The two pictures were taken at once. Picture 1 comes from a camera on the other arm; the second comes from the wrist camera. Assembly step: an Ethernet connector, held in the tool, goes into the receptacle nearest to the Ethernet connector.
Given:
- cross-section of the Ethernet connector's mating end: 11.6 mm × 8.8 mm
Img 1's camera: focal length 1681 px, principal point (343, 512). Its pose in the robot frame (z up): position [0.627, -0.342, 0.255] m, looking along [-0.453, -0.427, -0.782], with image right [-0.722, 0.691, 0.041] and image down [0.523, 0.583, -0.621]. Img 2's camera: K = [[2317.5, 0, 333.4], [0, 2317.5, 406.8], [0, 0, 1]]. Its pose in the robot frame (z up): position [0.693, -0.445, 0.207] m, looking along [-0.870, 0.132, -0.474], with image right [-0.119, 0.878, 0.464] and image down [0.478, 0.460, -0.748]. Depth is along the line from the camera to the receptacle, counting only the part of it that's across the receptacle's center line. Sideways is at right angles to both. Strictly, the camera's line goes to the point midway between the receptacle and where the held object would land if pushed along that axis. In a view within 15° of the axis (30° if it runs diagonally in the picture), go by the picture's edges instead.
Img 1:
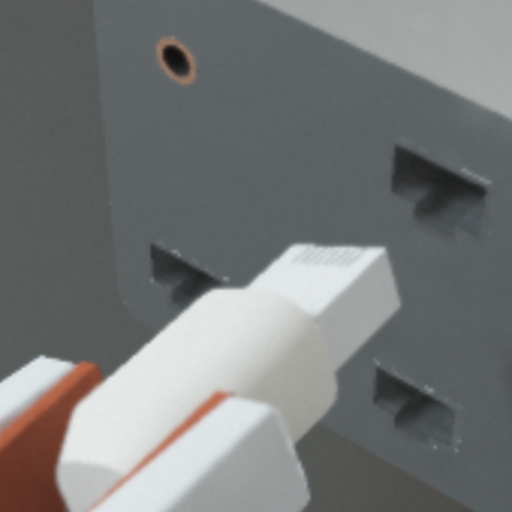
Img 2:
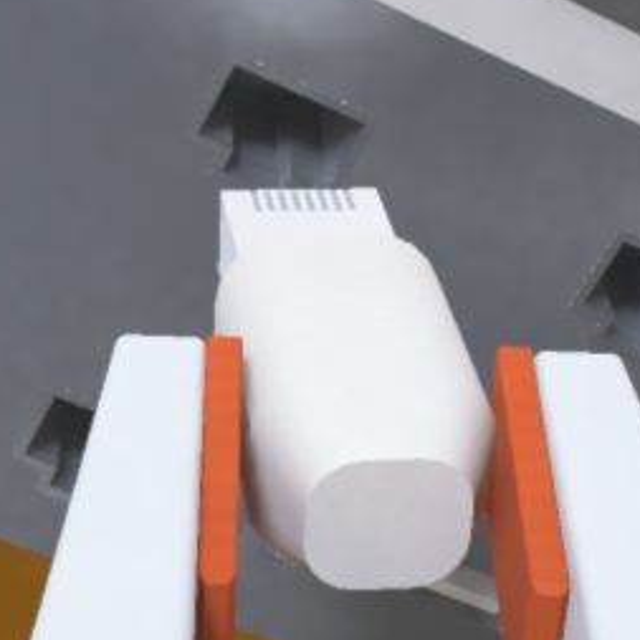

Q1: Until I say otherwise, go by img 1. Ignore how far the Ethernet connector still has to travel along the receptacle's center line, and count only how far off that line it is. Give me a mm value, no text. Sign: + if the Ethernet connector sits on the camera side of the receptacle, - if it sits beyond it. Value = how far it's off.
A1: 0.9
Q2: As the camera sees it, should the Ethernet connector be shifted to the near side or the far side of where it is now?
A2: the far side
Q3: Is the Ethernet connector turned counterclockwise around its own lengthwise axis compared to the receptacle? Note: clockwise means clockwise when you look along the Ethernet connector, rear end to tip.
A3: Yes
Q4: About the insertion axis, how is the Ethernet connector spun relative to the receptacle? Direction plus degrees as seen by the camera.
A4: CCW 24°
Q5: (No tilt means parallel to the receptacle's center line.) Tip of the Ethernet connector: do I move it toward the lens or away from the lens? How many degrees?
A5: Toward the lens, 7°
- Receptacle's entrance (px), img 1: (437, 190)
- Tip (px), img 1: (348, 274)
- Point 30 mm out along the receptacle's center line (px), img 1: (272, 346)
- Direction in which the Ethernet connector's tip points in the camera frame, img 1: [0.52, -0.58, 0.62]
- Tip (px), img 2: (296, 228)
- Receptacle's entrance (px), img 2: (281, 129)
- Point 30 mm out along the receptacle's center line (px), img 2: (292, 321)
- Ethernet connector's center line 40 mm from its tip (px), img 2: (385, 513)
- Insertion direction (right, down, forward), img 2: [-0.05, -0.55, 0.83]
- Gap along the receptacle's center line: 17.5 mm
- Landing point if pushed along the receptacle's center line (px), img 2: (289, 123)
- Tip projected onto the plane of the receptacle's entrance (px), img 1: (441, 186)
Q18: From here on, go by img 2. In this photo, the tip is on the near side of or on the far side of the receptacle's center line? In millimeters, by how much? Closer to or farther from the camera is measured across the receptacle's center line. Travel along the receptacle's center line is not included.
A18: Near side, 0.5 mm
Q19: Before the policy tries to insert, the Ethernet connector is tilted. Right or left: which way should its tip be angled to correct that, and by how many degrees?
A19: Right, 6 degrees
